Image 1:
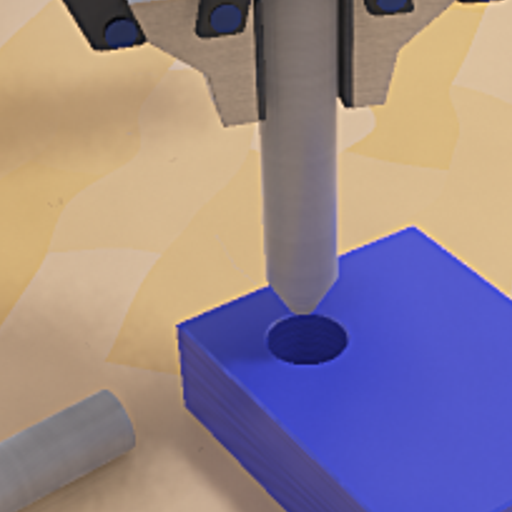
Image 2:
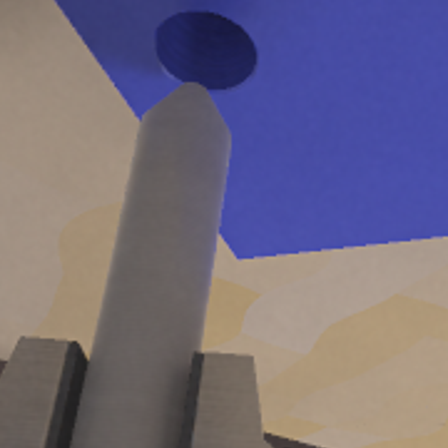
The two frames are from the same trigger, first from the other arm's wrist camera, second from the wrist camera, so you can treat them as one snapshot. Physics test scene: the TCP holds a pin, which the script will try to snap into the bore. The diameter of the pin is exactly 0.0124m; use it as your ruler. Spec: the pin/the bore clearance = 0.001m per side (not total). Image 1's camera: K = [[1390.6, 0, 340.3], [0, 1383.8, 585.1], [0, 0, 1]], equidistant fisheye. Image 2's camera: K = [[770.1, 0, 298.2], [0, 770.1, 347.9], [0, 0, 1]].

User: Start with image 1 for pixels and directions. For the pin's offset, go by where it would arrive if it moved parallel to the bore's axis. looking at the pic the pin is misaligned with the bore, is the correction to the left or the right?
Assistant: to the right

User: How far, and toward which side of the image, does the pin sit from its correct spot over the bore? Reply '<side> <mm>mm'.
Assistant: left 1mm

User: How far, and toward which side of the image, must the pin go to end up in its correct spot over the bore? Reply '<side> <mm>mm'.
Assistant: right 1mm
